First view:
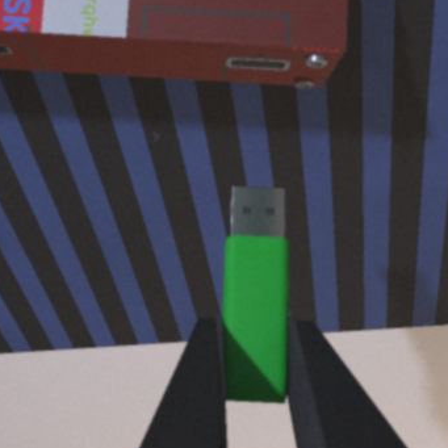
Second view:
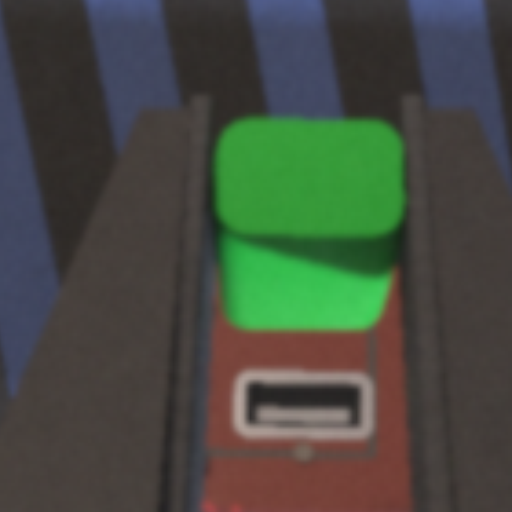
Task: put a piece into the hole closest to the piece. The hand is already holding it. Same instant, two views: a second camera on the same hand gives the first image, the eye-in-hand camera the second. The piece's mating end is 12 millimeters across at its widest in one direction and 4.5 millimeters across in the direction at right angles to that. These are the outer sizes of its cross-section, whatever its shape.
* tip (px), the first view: (257, 189)
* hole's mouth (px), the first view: (257, 64)
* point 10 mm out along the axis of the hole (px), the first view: (256, 105)
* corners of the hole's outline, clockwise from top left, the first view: (231, 59), (286, 62), (283, 68), (230, 65)
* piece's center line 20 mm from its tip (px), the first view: (256, 276)
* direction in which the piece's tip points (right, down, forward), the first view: [0.05, -0.96, 0.29]
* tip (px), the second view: (299, 305)
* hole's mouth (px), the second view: (303, 404)
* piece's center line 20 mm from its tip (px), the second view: (303, 259)
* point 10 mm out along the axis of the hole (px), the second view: (306, 374)
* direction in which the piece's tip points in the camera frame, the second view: [-0.02, 0.31, 0.95]
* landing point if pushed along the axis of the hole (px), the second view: (291, 406)
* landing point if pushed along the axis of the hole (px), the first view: (263, 64)
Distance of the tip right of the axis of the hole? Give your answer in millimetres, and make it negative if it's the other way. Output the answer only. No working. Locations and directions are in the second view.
-1.3
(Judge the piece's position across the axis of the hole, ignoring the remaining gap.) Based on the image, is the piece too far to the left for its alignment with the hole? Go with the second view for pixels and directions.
Yes
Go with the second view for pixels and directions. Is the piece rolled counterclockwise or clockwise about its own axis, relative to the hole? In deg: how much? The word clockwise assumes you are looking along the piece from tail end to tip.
1° counterclockwise
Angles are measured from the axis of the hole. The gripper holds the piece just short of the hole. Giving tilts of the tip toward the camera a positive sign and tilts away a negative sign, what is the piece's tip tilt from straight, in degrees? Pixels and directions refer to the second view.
-10°
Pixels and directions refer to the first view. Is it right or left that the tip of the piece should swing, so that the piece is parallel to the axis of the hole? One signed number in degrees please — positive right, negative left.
1
